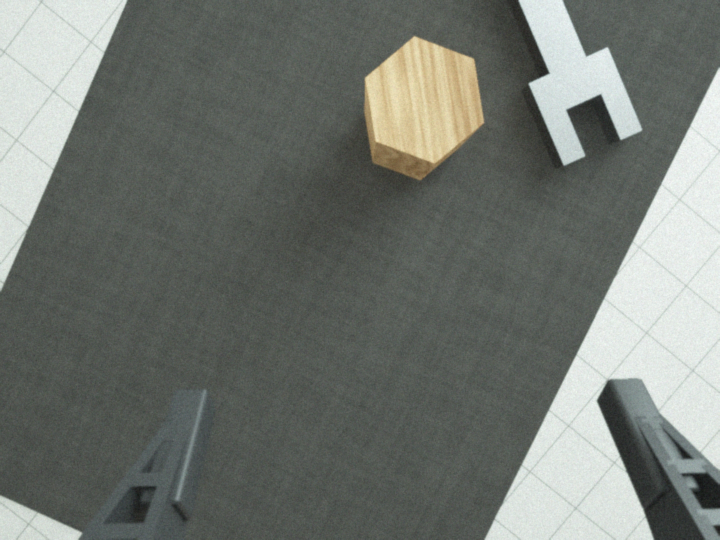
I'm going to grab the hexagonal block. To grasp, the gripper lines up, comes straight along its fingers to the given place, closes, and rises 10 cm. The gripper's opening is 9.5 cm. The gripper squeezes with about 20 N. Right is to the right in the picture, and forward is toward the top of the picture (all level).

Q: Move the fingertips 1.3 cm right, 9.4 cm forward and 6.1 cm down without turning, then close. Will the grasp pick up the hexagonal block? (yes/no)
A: yes

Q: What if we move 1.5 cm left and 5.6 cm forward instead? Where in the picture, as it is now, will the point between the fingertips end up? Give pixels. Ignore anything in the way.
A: [345, 164]

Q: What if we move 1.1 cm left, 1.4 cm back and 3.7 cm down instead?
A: [361, 402]

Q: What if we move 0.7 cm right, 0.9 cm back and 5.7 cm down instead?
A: [410, 371]

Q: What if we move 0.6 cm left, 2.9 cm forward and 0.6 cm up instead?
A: [382, 277]

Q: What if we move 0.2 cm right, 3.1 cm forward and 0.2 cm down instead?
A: [413, 268]

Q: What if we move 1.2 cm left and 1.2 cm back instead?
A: [358, 441]

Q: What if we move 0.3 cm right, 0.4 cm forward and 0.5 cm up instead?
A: [422, 385]

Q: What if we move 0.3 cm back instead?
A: [406, 406]
